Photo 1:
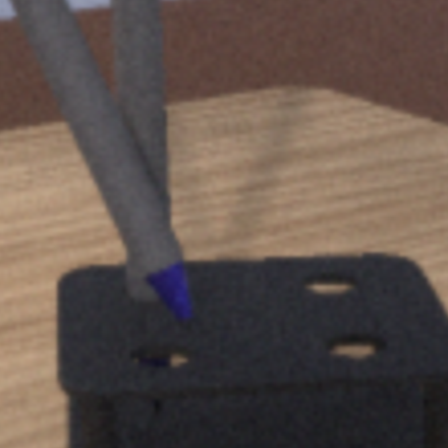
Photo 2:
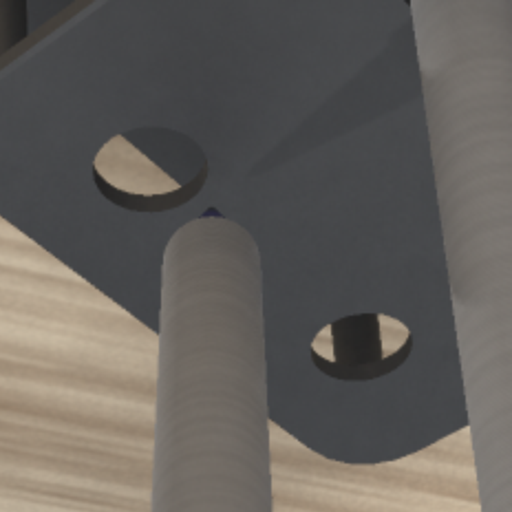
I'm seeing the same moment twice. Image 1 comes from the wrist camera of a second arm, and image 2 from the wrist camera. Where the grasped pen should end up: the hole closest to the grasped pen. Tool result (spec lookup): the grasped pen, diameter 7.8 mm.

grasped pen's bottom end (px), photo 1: x=193, y=334
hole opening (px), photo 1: x=161, y=354
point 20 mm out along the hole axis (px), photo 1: x=154, y=228
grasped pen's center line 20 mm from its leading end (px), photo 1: x=137, y=214
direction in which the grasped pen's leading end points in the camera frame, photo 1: [0.39, 0.89, 0.25]
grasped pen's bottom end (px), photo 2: x=211, y=211
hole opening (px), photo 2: x=150, y=170
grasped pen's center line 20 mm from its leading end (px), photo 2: x=211, y=309
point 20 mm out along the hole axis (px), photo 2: x=161, y=361
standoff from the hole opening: 2 mm
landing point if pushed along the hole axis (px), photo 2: x=210, y=191
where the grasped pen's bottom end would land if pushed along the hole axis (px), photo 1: x=194, y=347

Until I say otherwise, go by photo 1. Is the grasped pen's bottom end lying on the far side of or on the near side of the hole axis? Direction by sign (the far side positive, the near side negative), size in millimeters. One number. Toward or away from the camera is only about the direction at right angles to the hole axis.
+2

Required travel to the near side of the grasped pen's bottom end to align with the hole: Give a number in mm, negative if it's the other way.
+2

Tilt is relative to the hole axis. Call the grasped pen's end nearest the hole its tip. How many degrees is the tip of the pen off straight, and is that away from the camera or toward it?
13°, toward the camera

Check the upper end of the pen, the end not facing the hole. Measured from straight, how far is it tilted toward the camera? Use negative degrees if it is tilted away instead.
-13°

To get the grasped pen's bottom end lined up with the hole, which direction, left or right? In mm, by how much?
5 mm left

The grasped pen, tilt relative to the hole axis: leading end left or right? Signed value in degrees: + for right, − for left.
+22

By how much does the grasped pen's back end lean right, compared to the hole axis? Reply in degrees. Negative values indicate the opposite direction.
-22
